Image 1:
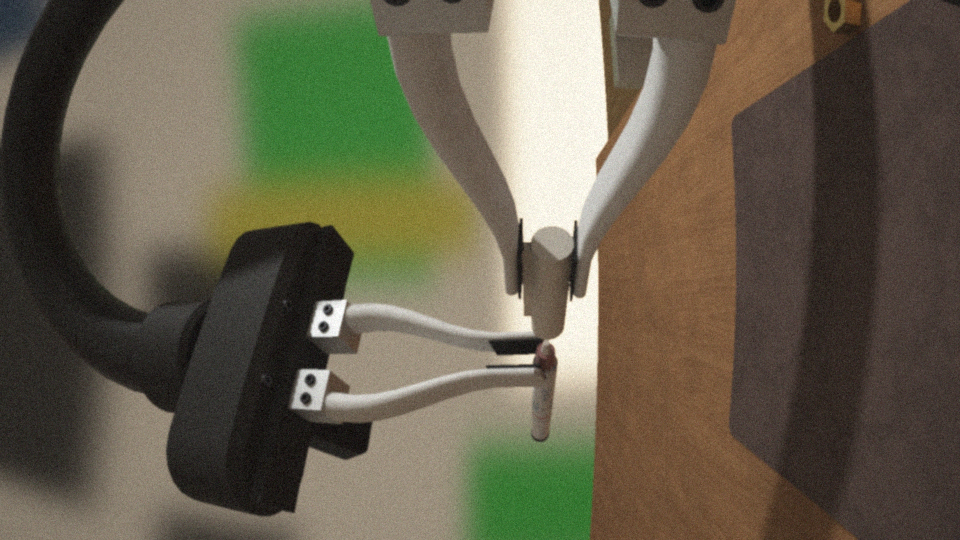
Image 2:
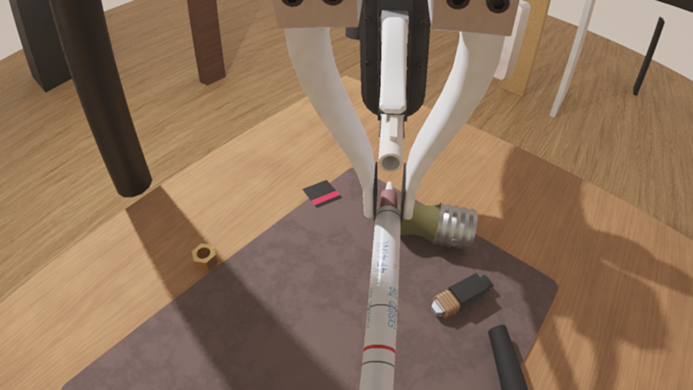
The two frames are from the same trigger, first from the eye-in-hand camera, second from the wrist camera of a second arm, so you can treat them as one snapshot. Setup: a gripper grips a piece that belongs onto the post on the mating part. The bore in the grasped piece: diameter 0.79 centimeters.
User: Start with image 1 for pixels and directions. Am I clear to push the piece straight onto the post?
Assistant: Yes. It's lined up and straight, so guide it straight on.

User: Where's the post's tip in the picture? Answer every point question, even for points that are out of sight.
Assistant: [546, 342]

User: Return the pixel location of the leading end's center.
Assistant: [547, 325]

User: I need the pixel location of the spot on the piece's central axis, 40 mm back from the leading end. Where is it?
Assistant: [551, 253]

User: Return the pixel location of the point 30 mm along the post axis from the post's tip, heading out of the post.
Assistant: [549, 298]

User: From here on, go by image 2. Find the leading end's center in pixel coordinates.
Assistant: [390, 163]

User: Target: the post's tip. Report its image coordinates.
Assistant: [389, 183]

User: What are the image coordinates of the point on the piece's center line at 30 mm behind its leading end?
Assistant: [392, 123]

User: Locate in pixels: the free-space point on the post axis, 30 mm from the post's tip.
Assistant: [391, 139]

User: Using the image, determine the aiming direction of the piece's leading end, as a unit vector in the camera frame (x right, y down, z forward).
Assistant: [-0.11, 0.70, -0.70]

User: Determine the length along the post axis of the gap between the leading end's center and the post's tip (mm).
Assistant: 13.0 mm

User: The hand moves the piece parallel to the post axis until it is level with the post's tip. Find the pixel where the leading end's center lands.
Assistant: [389, 183]

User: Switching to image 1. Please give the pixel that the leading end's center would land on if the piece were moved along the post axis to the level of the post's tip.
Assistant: [546, 342]
